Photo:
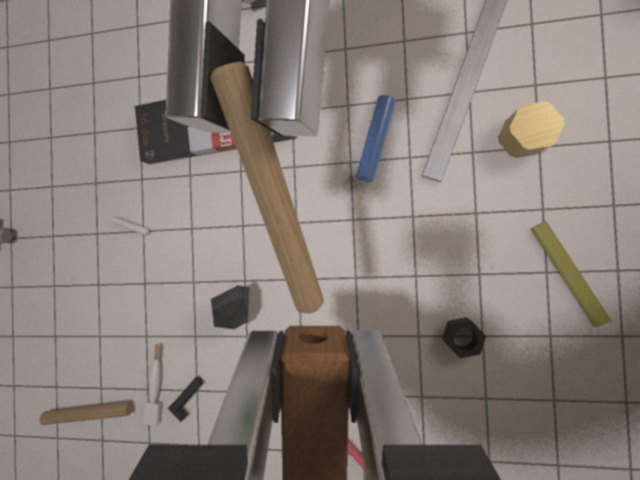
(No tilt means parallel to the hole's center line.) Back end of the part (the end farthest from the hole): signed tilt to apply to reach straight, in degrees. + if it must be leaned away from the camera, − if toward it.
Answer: 13°

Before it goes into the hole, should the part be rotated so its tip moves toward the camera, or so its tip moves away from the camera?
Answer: It should be rotated so its tip moves toward the camera.

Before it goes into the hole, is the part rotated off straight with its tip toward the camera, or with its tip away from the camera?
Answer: It's rotated with its tip away from the camera.

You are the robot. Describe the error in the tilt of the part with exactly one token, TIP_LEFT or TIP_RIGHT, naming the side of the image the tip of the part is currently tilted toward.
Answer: TIP_RIGHT

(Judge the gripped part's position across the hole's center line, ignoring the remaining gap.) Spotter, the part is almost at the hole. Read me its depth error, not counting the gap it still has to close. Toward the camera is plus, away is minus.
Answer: -2.0 mm

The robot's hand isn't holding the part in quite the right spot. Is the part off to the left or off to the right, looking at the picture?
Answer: It's off to the left.
